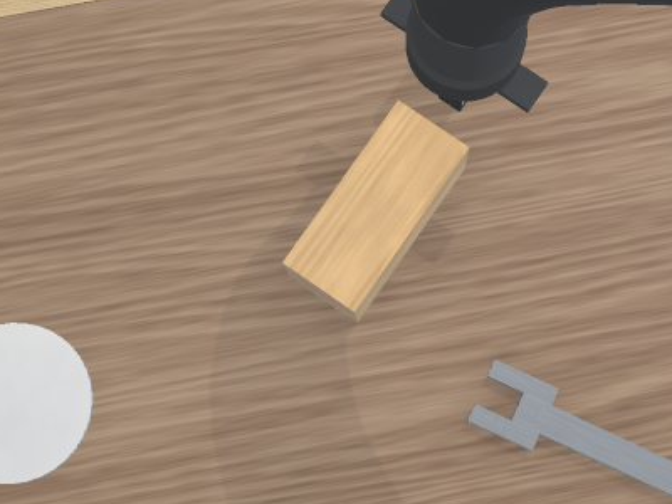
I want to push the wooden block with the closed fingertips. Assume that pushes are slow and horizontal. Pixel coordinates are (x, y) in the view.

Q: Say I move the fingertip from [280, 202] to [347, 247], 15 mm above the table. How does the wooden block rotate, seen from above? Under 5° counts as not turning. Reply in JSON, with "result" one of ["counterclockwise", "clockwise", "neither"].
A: {"result": "counterclockwise"}
